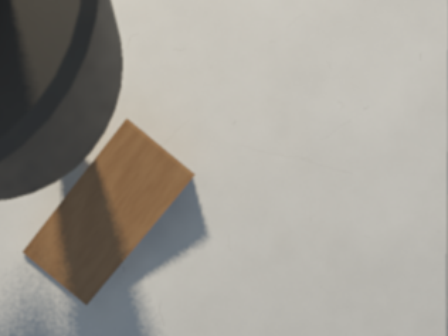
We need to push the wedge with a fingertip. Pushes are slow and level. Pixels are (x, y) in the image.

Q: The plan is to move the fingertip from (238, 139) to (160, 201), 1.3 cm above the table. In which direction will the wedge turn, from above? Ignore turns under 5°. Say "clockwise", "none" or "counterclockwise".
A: clockwise

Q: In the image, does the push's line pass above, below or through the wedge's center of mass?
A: Below it

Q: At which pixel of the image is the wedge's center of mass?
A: (120, 197)

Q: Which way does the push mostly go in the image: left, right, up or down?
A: left
